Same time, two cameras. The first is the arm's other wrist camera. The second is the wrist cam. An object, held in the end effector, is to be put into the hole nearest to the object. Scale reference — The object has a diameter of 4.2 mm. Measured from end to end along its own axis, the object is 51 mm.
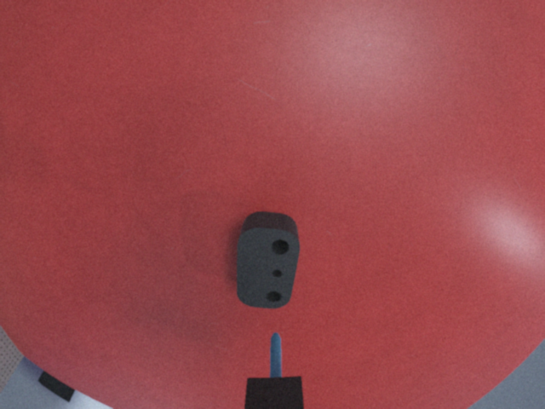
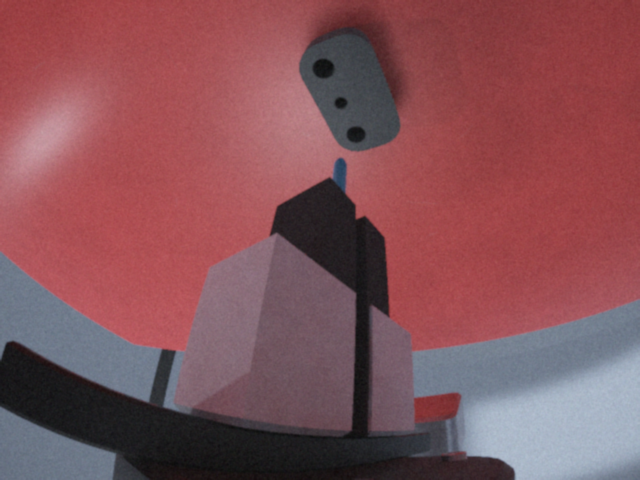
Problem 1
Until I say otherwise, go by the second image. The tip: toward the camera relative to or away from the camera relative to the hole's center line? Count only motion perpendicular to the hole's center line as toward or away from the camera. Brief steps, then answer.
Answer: The second image: tip at (340, 160), hole at (340, 103)
The first image: tip at (275, 334), hole at (276, 274)
Let g be the gap along the axis, d the offset away from the second image's camera, and s the offset to the right in the second image
s ≈ 1.1 mm
In the second image it looks 18.3 mm out along the axis: 0.41 g + 0.91 d - 0.01 s = 18.3
In the first image it looks 25.0 mm out along the axis: 0.64 g - 0.66 d - 0.4 s = 25.0
Solving: g = 41.3 mm, d = 1.5 mm
Final answer: Away

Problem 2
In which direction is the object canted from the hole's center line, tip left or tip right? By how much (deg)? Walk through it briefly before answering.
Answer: Tip at (340, 160)
10 mm back along its center line: (339, 180)
If it were straight, that would be at (339, 180)
The difference has a component of 0.4 px left
At about 3.41 px/mm, that's 0.4 / 3.41 = 0.1 mm
Its rear end leans asin(0.1 / 10) = 1° that way, so its tip points right
Final answer: Right, 1°
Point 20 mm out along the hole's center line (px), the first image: (276, 300)
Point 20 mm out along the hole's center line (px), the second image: (339, 124)
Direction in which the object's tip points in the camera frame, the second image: [0.08, -0.78, 0.62]
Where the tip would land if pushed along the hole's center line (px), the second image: (343, 106)
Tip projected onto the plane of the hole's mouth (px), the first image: (276, 271)
